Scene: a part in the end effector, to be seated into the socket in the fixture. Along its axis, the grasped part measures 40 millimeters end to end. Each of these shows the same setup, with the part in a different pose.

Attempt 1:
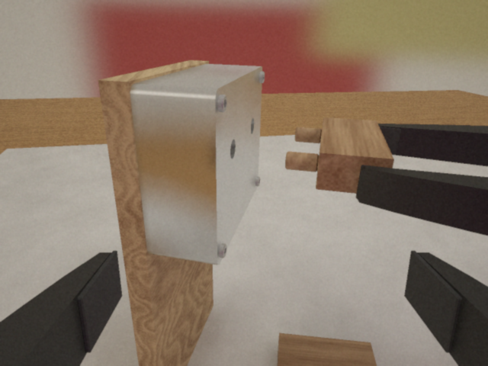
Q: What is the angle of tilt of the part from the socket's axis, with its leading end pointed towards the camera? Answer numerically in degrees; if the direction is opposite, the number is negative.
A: -0.1
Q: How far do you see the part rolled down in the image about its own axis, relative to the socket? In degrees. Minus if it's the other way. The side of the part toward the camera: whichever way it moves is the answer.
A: 0.1
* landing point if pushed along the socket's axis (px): [243, 141]

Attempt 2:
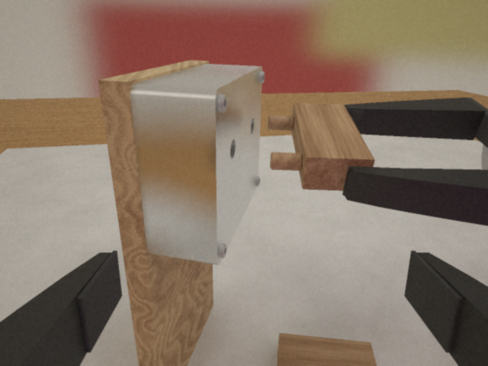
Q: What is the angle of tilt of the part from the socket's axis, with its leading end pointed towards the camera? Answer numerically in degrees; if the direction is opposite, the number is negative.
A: 11.4
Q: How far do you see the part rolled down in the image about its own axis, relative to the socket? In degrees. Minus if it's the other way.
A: 9.5
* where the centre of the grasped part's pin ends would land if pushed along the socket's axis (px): [243, 137]

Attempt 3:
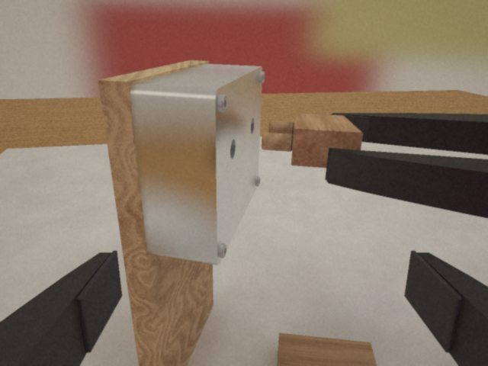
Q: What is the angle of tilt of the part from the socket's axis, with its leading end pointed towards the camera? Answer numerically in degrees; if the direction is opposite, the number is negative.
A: 4.5
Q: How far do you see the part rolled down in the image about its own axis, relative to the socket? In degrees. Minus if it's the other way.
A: -6.5
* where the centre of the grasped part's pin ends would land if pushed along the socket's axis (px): [246, 132]

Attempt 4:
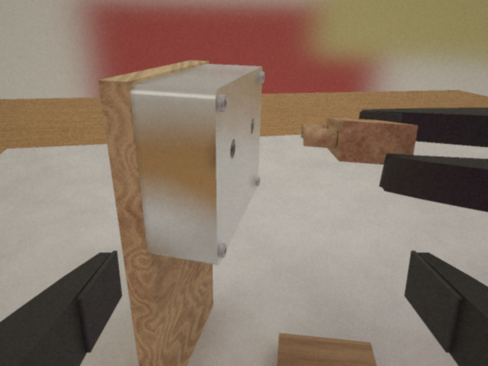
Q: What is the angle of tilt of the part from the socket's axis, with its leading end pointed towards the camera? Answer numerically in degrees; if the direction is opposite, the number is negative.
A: 5.0
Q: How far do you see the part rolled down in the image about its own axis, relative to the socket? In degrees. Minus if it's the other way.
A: -11.8
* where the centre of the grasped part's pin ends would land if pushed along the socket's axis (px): [244, 128]

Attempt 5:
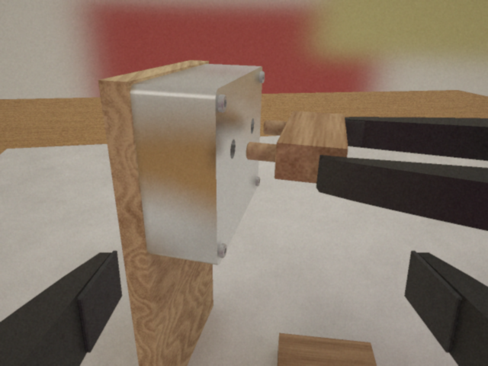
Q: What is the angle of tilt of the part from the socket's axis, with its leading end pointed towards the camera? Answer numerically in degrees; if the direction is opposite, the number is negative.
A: 0.0
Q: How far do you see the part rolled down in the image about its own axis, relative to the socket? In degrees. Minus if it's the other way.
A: 0.0
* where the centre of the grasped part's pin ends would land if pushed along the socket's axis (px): [243, 136]

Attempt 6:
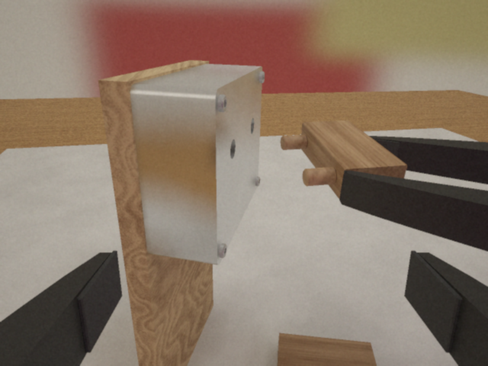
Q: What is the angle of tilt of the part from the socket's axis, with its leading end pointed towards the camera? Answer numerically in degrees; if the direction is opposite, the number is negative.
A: 20.2
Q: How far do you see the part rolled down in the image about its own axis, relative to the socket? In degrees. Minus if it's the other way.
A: 4.3
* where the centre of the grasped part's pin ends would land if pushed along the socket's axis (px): [243, 153]

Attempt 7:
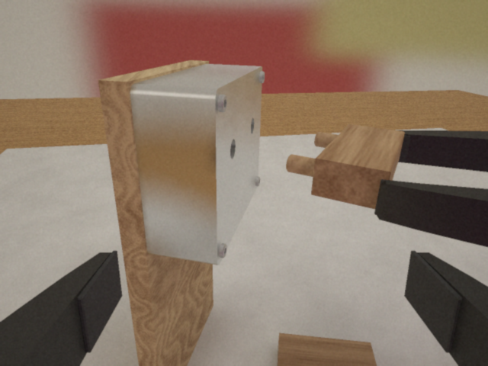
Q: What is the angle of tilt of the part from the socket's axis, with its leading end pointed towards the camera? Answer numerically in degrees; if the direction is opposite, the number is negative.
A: -13.1
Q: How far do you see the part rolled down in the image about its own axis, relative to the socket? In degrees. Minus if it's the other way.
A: 0.0
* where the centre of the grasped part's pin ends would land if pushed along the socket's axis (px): [243, 144]

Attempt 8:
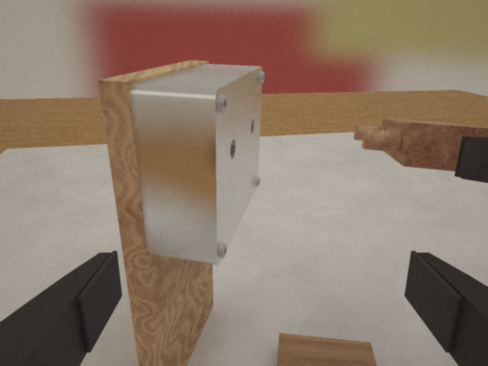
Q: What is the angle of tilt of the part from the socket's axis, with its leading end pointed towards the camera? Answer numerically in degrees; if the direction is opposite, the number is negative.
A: 0.0
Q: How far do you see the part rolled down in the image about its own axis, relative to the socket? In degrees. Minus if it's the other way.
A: -11.3
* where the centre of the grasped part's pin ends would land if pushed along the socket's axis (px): [242, 125]
